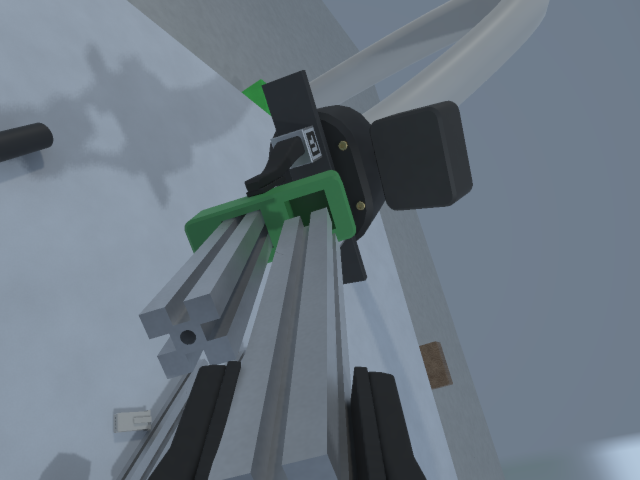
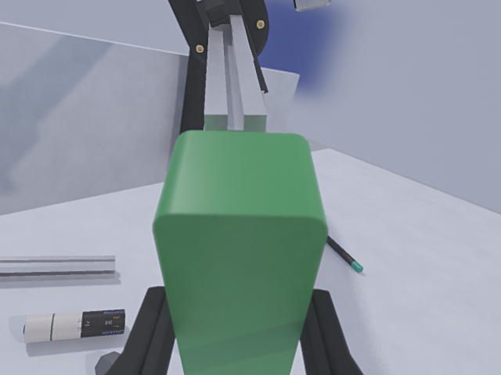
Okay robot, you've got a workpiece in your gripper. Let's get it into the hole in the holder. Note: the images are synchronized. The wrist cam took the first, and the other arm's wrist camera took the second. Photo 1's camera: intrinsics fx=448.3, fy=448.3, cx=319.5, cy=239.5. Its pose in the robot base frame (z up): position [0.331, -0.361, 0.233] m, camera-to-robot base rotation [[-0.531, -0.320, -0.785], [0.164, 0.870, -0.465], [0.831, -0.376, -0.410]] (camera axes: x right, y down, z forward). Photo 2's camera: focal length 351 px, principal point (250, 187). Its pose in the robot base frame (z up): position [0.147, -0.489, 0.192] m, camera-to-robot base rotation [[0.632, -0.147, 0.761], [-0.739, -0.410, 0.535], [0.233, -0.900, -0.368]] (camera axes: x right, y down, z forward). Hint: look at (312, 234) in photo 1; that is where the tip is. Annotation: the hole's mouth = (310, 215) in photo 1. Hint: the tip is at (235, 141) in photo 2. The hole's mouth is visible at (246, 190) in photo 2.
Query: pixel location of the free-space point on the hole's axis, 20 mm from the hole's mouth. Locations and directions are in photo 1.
(309, 227)
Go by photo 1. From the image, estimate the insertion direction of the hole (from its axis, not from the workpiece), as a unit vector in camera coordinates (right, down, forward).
[-0.02, -0.25, 0.97]
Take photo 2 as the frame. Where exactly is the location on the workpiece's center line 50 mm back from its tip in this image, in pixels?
(229, 71)
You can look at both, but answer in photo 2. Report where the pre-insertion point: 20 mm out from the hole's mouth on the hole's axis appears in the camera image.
(246, 138)
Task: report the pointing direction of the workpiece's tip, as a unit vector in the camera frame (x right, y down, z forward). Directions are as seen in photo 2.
[0.08, 0.62, -0.78]
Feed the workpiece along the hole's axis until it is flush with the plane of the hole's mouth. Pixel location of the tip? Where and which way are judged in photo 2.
(232, 189)
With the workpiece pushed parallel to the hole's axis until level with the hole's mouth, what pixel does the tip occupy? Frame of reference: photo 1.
(312, 222)
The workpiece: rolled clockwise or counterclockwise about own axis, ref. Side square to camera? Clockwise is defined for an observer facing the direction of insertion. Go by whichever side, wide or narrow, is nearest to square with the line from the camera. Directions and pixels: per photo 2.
counterclockwise
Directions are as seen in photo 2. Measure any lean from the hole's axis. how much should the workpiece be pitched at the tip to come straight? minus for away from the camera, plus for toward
-3°
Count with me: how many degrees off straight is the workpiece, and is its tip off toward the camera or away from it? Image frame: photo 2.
3 degrees, toward the camera.
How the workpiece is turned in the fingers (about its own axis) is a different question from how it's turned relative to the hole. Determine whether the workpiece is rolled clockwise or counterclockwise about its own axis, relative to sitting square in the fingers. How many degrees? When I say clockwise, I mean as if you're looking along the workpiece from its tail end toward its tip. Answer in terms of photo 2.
counterclockwise, 22 degrees
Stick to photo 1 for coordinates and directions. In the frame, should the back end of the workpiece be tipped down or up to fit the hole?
up
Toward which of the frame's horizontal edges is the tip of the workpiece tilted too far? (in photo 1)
Toward the top edge
